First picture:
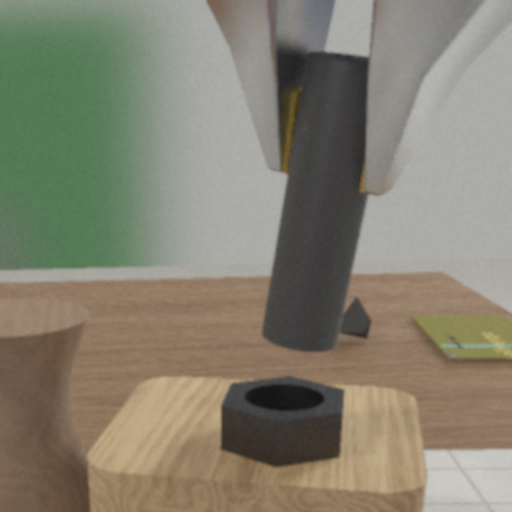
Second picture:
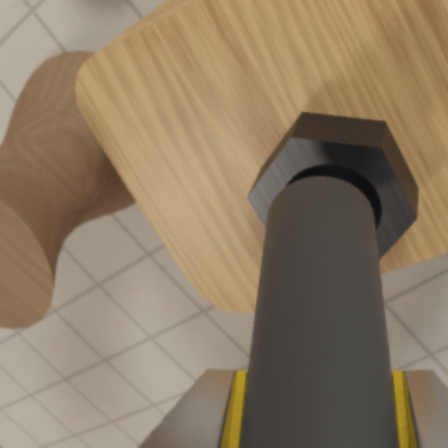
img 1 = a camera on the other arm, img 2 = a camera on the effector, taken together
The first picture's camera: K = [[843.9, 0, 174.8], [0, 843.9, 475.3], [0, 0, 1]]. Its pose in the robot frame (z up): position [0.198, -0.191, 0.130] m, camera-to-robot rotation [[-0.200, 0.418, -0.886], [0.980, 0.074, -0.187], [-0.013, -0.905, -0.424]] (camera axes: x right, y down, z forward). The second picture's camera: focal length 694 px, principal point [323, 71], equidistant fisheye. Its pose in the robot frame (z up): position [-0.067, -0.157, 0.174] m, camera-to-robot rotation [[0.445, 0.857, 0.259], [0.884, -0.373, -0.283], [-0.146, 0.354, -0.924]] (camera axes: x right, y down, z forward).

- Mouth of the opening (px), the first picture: [284, 397]
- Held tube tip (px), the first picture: [299, 337]
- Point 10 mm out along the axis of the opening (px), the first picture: [285, 359]
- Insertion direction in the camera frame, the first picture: [0.01, 0.91, 0.42]
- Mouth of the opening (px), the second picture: [331, 208]
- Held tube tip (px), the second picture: [320, 222]
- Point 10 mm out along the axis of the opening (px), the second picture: [323, 236]
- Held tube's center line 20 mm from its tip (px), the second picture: [320, 292]
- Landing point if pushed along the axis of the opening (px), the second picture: [331, 183]
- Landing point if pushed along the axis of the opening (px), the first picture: [296, 390]
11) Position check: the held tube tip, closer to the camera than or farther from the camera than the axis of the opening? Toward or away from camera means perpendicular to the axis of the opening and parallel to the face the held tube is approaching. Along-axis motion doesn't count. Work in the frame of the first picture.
Farther
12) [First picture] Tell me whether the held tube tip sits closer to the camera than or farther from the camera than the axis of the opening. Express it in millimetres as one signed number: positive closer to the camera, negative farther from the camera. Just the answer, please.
-5
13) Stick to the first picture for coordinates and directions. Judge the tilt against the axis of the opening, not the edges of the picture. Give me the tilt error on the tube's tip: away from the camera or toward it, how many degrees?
Away from the camera, 4°
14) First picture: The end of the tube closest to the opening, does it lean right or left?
It leans left.
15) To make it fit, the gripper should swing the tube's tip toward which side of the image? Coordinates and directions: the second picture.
Right
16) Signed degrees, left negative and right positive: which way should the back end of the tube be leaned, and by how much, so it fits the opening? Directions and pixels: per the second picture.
-8°
